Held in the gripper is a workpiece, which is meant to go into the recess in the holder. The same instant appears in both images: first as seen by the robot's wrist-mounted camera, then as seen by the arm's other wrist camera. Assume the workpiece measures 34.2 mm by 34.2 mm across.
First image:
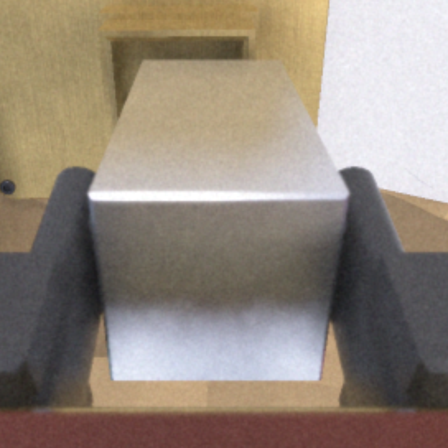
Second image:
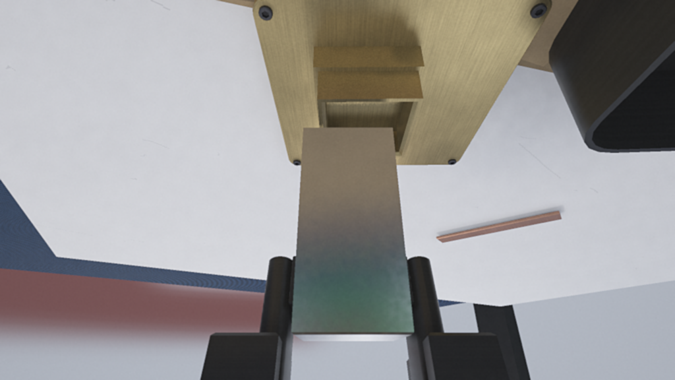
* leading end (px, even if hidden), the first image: [211, 125]
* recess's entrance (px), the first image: [178, 106]
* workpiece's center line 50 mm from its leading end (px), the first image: [214, 220]
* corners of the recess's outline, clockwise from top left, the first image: [109, 42], [243, 41], [240, 164], [120, 165]
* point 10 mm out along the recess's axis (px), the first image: [177, 118]
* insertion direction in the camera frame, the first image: [0.00, -0.49, 0.87]
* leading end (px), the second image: [346, 151]
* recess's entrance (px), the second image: [366, 132]
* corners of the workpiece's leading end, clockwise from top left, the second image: [305, 127], [390, 127], [380, 171], [310, 171]
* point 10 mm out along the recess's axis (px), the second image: [367, 150]
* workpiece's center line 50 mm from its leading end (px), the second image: [348, 267]
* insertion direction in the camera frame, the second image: [0.00, -0.88, 0.47]
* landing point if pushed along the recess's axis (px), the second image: [346, 130]
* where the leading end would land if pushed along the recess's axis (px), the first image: [210, 110]
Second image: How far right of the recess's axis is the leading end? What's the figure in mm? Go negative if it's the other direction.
-8.9
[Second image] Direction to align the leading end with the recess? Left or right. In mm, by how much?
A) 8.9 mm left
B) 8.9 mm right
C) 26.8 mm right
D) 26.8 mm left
B
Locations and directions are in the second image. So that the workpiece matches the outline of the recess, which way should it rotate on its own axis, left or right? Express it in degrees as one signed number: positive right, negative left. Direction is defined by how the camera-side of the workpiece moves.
-1
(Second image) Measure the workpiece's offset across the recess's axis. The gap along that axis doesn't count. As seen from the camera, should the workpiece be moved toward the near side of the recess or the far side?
far
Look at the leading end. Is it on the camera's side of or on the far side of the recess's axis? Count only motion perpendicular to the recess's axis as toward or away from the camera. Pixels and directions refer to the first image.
far side
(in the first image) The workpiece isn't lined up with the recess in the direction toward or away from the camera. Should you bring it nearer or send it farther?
Nearer
